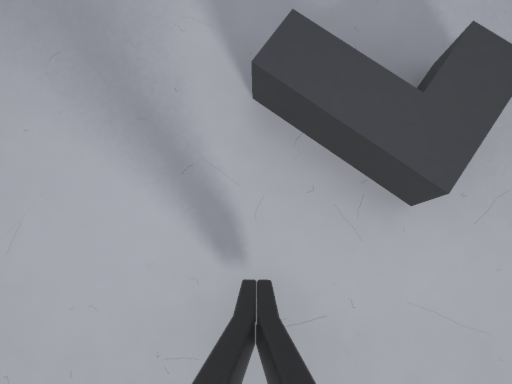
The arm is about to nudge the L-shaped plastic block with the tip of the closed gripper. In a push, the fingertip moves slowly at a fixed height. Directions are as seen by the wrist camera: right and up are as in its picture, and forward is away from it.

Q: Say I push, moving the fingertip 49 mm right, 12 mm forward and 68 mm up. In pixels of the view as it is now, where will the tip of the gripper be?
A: (373, 123)

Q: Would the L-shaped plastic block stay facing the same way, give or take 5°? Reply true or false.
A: true

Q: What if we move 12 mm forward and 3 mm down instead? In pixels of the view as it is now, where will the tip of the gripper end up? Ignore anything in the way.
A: (256, 293)

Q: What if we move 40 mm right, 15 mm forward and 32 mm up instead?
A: (351, 210)

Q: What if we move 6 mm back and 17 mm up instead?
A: (256, 252)
